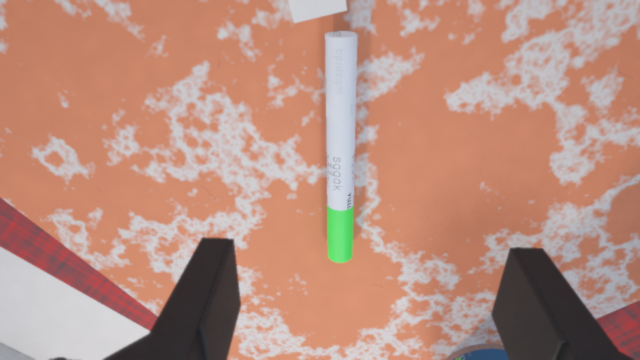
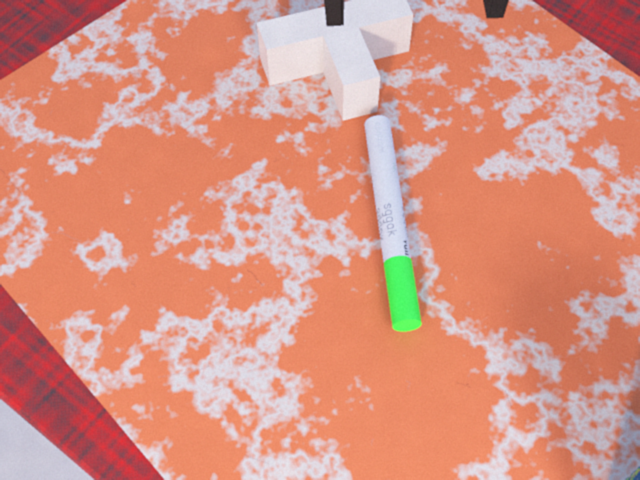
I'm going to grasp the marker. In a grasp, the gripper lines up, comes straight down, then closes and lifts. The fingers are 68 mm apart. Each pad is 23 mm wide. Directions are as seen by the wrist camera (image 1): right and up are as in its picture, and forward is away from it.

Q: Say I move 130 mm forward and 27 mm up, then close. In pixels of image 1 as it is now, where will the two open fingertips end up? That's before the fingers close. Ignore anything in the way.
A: (280, 174) and (402, 178)

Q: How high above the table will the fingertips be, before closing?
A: 21 mm

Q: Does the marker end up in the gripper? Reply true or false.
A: false

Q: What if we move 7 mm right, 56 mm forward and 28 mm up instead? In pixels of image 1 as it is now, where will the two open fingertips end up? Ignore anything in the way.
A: (282, 171) and (458, 176)

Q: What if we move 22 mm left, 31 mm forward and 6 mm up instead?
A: (191, 236) and (395, 243)

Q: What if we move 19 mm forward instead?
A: (249, 260) and (474, 267)

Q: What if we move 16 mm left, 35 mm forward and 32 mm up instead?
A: (210, 158) and (410, 163)

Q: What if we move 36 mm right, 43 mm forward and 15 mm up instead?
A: (360, 206) and (551, 212)

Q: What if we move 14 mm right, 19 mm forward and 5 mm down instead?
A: (295, 278) and (521, 285)

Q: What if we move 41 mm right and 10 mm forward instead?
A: (389, 266) and (633, 274)

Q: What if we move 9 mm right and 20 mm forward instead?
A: (279, 259) and (502, 266)
